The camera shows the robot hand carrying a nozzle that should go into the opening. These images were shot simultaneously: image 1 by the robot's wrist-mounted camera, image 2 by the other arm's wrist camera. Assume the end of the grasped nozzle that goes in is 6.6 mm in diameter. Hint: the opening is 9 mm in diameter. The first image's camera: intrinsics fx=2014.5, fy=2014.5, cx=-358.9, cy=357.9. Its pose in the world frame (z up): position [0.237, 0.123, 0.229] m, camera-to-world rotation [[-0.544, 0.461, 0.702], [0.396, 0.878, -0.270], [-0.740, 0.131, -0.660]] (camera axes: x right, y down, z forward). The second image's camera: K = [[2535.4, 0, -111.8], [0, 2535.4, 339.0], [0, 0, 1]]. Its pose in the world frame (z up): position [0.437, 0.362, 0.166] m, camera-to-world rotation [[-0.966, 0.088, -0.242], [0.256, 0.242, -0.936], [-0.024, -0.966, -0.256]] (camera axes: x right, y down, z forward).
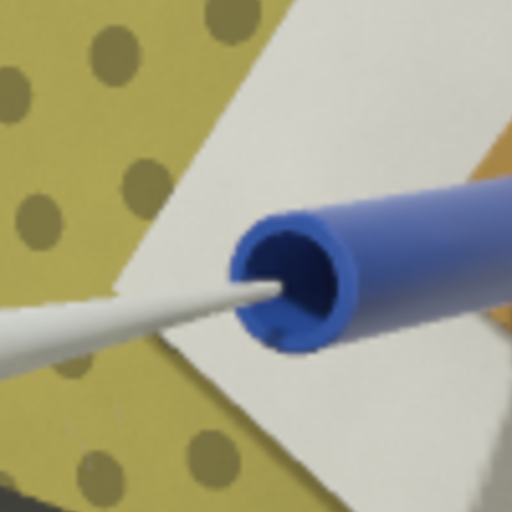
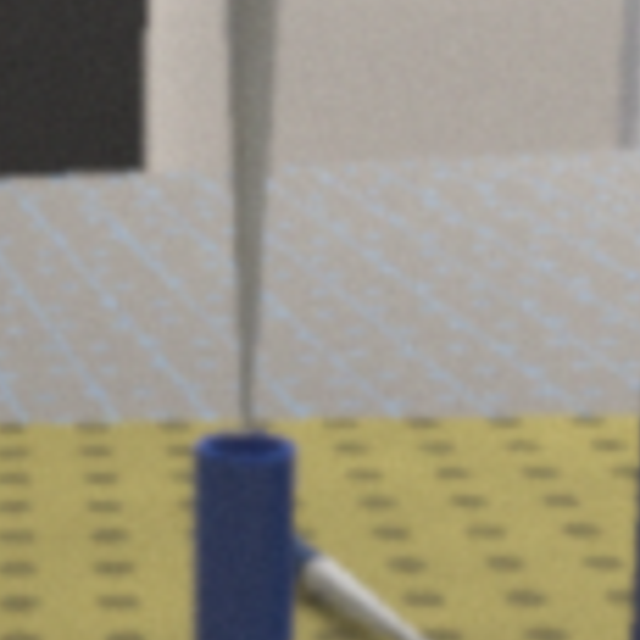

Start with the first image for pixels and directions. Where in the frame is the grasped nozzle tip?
[273, 288]
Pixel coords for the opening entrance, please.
[289, 284]
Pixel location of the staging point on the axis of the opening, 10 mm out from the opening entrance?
[224, 297]
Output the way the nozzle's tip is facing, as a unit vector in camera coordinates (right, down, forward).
[0.74, -0.13, 0.66]
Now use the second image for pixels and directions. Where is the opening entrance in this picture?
[245, 444]
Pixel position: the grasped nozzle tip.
[246, 423]
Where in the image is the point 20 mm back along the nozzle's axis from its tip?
[248, 258]
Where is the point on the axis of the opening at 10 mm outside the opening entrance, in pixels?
[246, 363]
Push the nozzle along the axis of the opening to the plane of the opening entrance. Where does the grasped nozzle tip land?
[246, 444]
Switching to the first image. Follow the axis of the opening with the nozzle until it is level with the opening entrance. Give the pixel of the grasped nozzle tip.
[290, 284]
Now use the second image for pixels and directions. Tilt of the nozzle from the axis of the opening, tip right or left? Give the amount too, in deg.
0°
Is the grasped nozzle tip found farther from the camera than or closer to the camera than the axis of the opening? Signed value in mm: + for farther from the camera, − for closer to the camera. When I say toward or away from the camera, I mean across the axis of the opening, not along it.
-0.1
